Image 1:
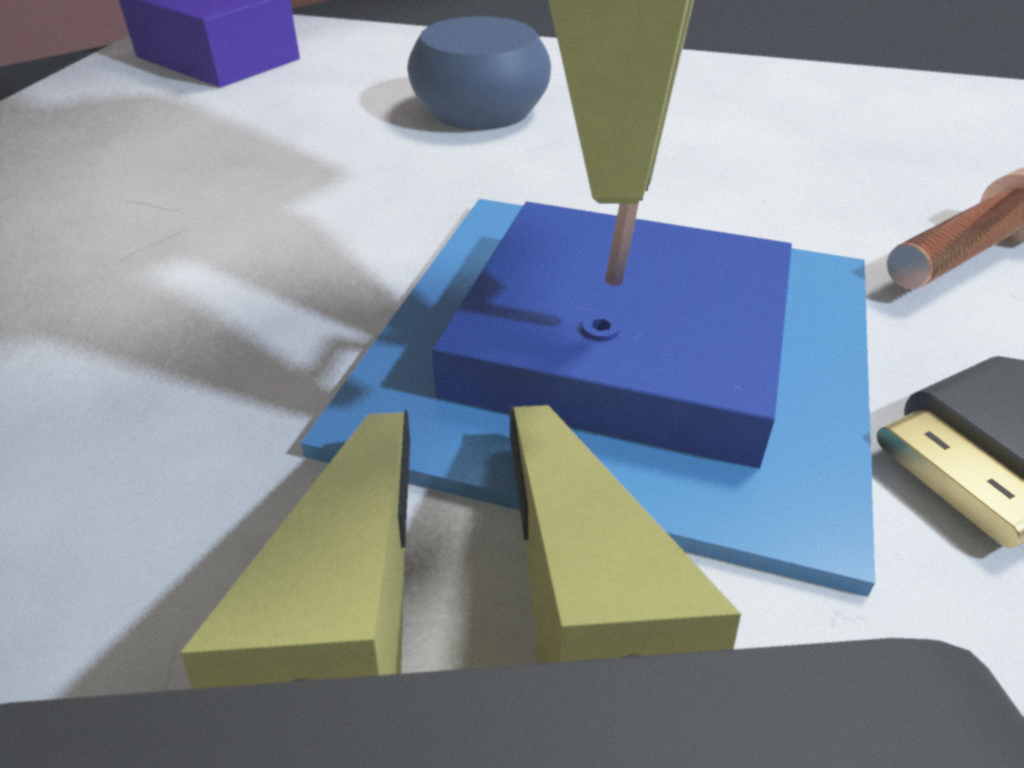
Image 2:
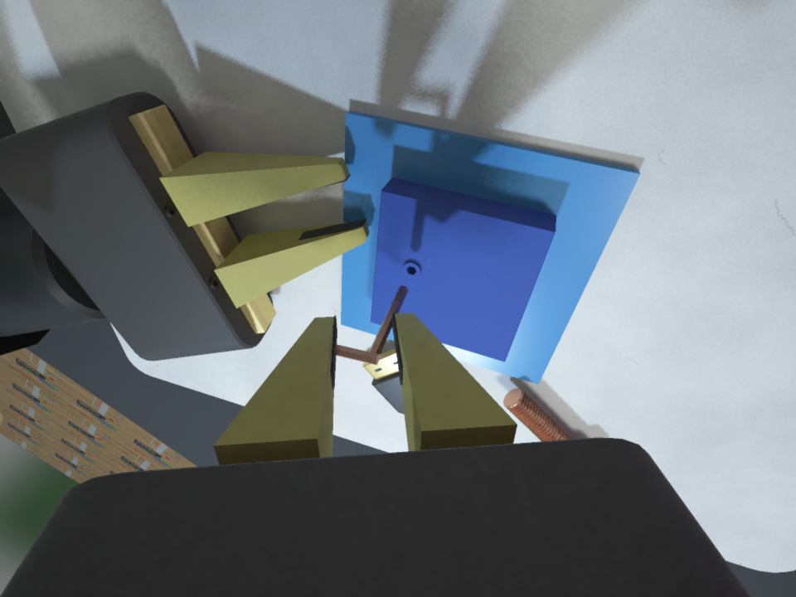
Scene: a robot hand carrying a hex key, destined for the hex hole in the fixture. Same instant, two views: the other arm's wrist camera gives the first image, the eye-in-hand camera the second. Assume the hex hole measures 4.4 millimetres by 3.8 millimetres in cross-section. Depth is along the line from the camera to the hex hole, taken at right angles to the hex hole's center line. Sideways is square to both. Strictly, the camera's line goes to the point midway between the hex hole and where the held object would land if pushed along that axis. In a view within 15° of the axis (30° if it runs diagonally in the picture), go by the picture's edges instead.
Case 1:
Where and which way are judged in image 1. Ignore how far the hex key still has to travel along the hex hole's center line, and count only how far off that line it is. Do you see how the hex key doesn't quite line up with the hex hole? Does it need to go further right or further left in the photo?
It needs to go further left.
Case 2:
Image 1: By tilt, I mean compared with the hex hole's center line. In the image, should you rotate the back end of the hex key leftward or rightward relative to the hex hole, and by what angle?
Leftward, 5°
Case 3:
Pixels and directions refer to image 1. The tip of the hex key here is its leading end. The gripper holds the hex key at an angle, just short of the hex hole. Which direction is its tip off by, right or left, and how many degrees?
Left, 5 degrees
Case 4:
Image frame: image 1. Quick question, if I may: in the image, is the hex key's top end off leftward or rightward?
It is off 5° rightward.
